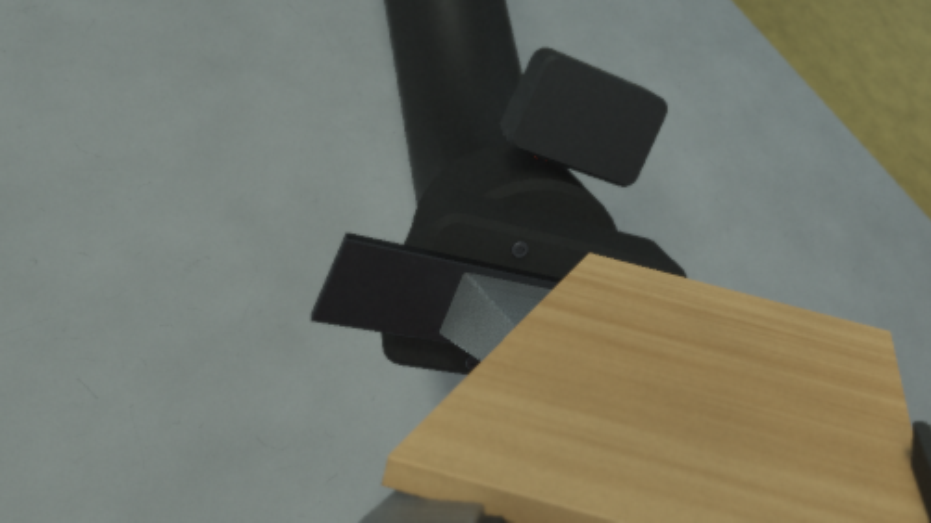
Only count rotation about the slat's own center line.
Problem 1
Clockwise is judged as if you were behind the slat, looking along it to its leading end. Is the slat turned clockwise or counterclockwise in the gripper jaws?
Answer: Clockwise
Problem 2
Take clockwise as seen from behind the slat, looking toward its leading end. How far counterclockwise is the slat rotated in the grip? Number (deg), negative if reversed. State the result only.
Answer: -11
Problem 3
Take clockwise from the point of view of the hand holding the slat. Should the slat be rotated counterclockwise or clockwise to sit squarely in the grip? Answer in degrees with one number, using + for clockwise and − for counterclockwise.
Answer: -11
